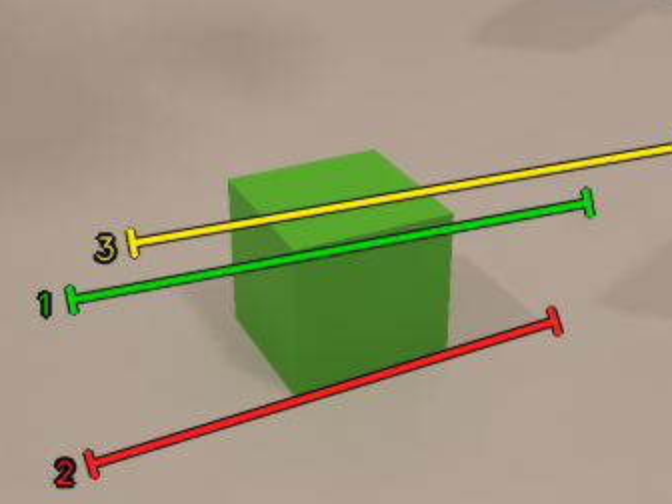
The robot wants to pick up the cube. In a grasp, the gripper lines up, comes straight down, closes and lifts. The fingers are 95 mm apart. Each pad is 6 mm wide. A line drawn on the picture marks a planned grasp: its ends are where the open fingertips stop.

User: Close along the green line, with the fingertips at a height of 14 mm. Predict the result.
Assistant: It's held firmly, and lifts cleanly.
